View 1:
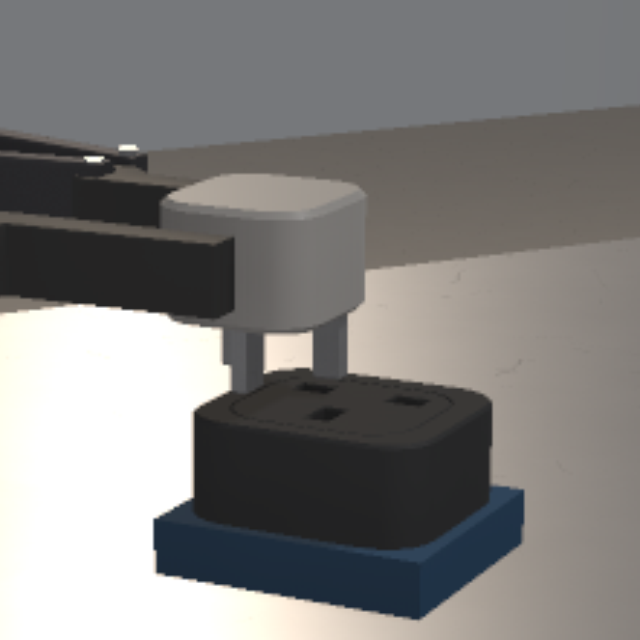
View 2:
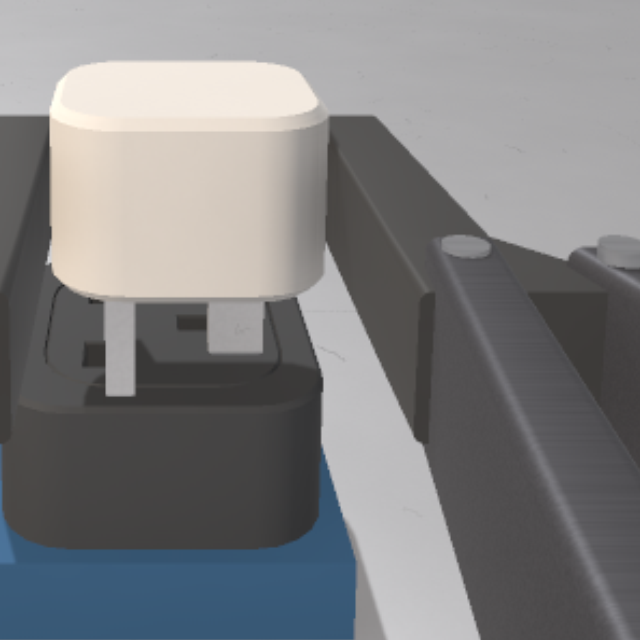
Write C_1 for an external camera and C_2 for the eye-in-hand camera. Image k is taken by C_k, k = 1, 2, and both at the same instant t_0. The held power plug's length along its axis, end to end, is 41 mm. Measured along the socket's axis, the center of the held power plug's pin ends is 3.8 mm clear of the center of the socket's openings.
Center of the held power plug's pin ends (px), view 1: (263, 381)
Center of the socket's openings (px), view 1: (341, 405)
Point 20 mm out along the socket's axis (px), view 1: (342, 312)
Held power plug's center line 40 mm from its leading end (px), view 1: (263, 194)
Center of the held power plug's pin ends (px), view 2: (184, 349)
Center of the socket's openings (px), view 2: (161, 322)
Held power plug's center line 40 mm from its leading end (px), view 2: (186, 90)
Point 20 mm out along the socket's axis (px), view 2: (162, 206)
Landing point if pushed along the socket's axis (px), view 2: (184, 373)
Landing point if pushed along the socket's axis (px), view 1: (263, 398)
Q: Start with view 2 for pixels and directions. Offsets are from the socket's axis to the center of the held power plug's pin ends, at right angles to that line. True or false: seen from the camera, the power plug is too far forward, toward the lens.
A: True
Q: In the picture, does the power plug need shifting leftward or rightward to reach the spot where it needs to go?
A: It needs shifting leftward.
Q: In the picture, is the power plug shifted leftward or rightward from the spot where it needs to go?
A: It's shifted rightward.
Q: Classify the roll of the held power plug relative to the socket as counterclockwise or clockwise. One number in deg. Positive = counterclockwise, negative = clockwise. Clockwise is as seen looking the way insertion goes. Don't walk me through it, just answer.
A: 0
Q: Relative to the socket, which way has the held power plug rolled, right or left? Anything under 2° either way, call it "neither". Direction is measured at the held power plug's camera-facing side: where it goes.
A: neither
